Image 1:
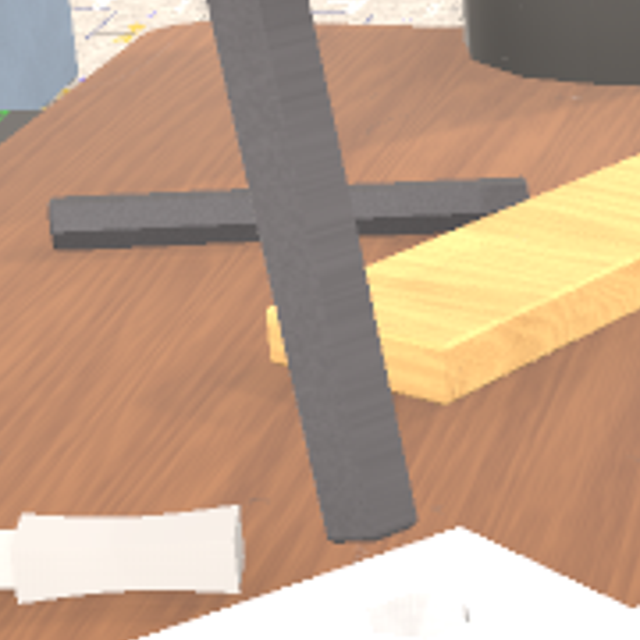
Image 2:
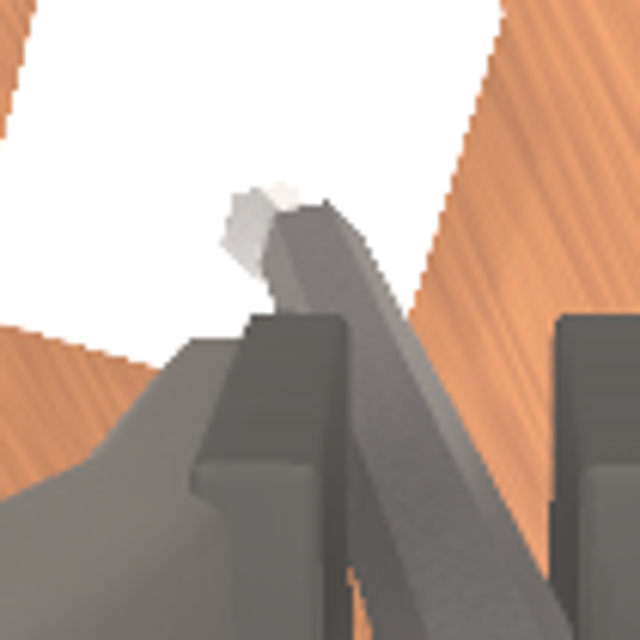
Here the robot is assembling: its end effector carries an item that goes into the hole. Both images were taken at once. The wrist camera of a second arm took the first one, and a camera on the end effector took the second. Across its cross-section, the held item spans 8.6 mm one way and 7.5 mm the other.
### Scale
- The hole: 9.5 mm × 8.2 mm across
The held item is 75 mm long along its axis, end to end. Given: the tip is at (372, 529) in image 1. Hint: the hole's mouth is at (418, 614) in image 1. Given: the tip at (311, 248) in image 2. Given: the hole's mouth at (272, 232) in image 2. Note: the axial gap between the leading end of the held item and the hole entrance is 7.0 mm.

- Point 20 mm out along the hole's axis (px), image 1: (402, 387)
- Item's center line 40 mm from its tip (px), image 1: (264, 34)
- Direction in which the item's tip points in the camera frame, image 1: [0.14, 0.91, 0.38]
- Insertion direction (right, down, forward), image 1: [-0.01, 0.88, 0.48]
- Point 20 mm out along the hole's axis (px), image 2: (246, 299)
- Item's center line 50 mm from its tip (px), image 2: (415, 499)
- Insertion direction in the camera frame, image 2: [0.01, -0.24, 0.97]
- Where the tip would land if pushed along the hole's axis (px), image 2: (317, 226)
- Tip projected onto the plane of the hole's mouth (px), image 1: (378, 606)
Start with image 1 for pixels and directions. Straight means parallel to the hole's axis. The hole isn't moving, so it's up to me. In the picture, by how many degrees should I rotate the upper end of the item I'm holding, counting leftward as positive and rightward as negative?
-7°
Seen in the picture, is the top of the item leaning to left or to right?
left
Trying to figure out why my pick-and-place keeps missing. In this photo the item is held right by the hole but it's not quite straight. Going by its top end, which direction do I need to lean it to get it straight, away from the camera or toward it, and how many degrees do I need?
Toward the camera, 8°
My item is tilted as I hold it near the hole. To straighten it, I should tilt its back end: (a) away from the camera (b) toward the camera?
b
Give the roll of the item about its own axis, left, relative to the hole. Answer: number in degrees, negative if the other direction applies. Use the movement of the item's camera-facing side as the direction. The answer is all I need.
0
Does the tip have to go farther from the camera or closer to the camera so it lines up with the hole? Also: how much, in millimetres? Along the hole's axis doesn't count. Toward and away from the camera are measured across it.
Closer, 1.9 mm
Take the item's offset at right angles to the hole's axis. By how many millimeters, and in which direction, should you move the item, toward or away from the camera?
1.9 mm toward the camera
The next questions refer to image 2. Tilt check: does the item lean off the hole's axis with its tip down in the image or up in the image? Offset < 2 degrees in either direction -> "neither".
neither
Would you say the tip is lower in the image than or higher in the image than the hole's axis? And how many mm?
Higher, 0.5 mm
